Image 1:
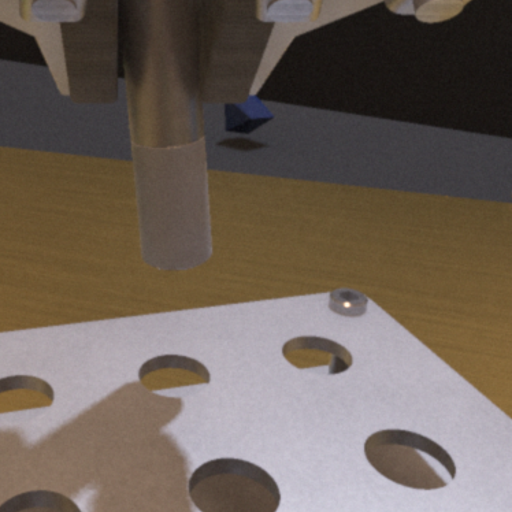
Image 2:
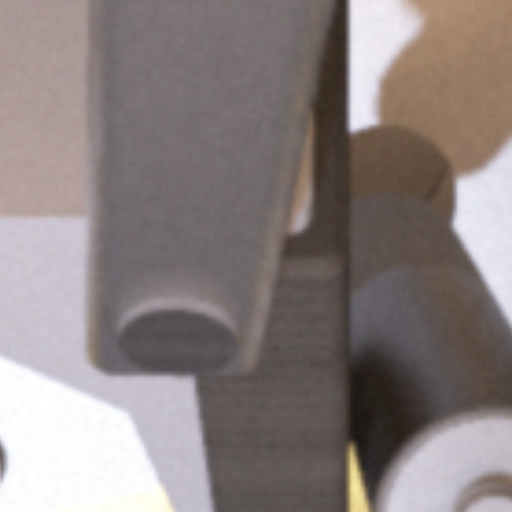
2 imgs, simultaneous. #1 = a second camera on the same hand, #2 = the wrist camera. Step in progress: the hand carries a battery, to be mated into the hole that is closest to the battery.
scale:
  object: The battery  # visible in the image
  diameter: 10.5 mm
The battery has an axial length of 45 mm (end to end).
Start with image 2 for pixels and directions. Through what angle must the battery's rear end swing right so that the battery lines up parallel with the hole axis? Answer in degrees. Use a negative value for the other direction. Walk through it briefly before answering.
Tip at x=387, y=270
30 mm back along its center line: x=448, y=417
If it were straight, that would be at x=395, y=422
The difference has a component of 52.9 px right
At about 19.2 px/mm, that's 52.9 / 19.2 = 2.8 mm
Its rear end leans asin(2.8 / 30) = 5° that way, so its tip points left
=> -5
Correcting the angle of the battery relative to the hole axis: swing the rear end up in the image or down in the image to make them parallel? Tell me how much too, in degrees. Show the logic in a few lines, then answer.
Tip at x=387, y=270
30 mm back along its center line: x=448, y=417
If it were straight, that would be at x=395, y=422
The difference has a component of 4.3 px up in the image
At about 18.22 px/mm, that's 4.3 / 18.22 = 0.2 mm
Its rear end leans asin(0.2 / 30) = 0° that way
=> 0 degrees
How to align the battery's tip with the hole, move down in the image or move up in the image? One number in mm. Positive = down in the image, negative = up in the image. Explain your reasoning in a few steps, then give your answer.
Tip at x=387, y=270, hole at x=383, y=199
Gap along the axis ≈ 20.1 mm
Pushed straight in, it lands at x=383, y=200
Its miss has a component of 1.1 px down in the image
Scale that way ≈ 13.18 px/mm
Offset = 1.1 / 13.18 = 0.1 mm
=> -0.1
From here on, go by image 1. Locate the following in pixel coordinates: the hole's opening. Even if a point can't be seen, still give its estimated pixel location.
x=174, y=374
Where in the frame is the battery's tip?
x=176, y=255
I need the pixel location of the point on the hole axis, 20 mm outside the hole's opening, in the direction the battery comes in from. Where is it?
x=176, y=256
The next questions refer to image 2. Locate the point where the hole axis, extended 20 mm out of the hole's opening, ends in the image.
x=387, y=268
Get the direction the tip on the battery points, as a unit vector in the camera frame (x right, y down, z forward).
[-0.09, -0.43, 0.90]
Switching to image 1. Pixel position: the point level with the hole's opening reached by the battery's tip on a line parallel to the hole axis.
x=174, y=374
